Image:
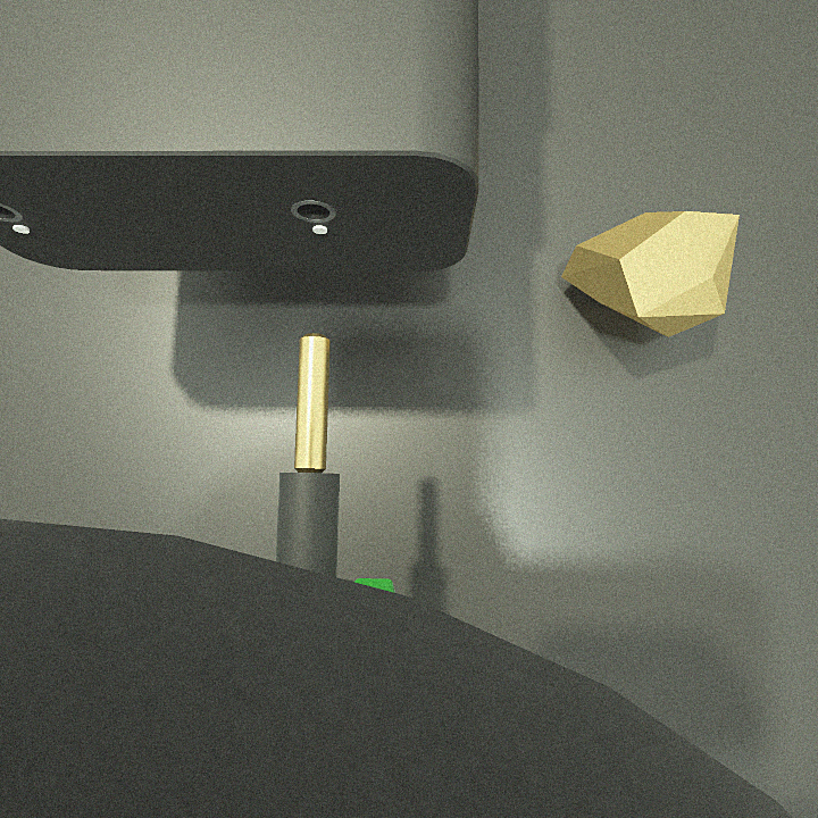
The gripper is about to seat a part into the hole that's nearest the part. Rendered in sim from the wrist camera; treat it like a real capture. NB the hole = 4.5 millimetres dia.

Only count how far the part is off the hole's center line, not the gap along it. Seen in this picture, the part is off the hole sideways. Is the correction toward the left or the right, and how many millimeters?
Toward the left, 0.9 mm
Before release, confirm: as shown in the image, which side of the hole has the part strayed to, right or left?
Right
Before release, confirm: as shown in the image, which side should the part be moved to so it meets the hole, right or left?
Left
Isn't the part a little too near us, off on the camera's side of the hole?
Yes
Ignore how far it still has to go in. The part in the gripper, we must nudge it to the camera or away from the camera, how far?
Away from the camera, 0.9 mm.
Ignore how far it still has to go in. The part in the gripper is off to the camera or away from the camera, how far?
To the camera, 0.9 mm.
